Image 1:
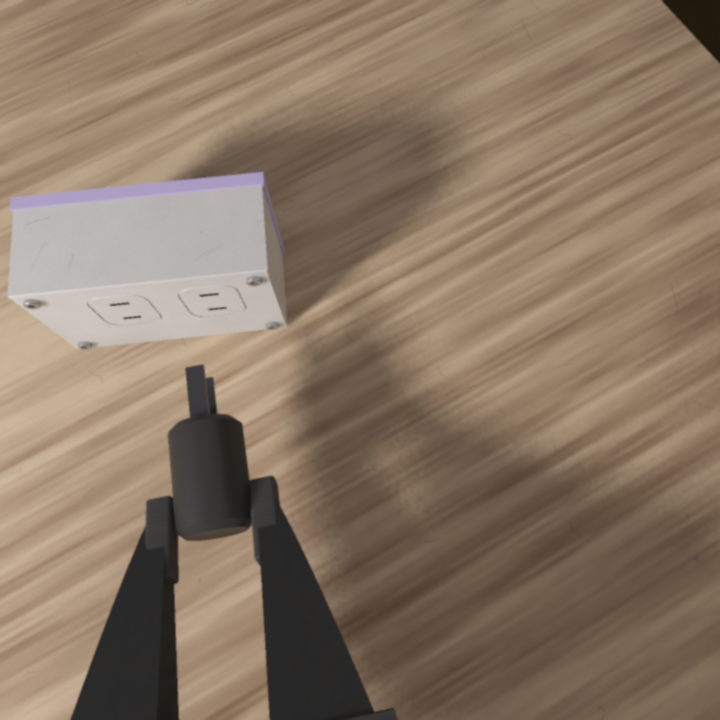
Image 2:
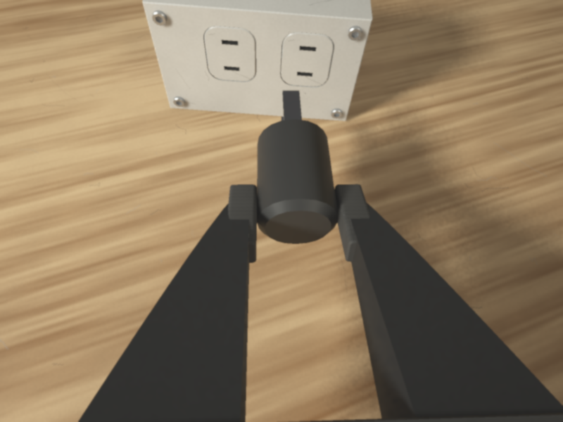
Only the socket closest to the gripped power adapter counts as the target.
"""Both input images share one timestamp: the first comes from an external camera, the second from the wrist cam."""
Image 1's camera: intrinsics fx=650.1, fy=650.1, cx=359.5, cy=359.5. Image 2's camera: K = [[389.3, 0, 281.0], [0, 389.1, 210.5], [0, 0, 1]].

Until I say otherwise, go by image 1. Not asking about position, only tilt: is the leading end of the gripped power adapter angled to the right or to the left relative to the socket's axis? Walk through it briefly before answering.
Leading end at (199, 372)
50 mm back along its center line: (214, 514)
If it were straight, that would be at (203, 517)
The difference has a component of 11.2 px to the right
At about 3.16 px/mm, that's 11.2 / 3.16 = 3.5 mm
Its back end leans asin(3.5 / 50) = 4° that way, so its leading end points to the left
Answer: Left

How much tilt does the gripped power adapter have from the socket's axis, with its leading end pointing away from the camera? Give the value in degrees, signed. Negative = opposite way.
4

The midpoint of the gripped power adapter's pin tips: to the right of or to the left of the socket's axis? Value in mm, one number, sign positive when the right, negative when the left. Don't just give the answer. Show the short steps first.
Leading end at (199, 372), socket at (213, 301)
Gap along the axis ≈ 26.3 mm
Pushed straight in, it lands at (197, 303)
Its miss has a component of 15.8 px to the left
Scale that way ≈ 2.82 px/mm
Offset = 15.8 / 2.82 = 5.6 mm
Answer: -5.6

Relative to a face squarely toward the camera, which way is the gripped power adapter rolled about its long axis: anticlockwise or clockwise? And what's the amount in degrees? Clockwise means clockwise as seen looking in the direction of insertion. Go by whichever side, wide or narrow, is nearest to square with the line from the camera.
Anticlockwise, 13 deg

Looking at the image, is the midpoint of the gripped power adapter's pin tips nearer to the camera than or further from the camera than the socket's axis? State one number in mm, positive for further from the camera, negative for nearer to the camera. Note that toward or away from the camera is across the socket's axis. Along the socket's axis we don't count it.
1.2

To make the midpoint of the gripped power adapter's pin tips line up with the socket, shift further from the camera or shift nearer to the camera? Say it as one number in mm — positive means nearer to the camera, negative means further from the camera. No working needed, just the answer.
1.2
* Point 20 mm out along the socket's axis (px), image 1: (215, 353)
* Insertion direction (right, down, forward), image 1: [-0.10, -0.95, 0.31]
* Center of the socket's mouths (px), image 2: (306, 61)
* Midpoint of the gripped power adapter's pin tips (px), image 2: (289, 104)
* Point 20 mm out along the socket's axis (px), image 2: (305, 94)
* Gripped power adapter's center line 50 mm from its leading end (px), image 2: (296, 211)
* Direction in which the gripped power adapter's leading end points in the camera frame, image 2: [-0.03, -0.82, 0.57]
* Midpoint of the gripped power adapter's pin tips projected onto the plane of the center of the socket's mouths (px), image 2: (292, 60)

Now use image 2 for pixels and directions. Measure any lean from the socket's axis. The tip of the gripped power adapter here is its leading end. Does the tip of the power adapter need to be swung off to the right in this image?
Yes.

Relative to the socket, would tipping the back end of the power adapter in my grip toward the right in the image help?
No
